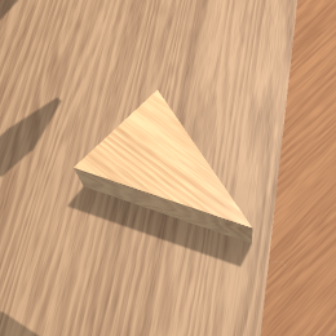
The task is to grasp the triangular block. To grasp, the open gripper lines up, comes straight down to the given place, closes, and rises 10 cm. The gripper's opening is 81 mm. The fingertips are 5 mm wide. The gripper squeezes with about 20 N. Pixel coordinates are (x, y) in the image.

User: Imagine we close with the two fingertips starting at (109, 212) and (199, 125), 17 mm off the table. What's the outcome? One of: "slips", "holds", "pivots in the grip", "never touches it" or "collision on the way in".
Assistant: holds
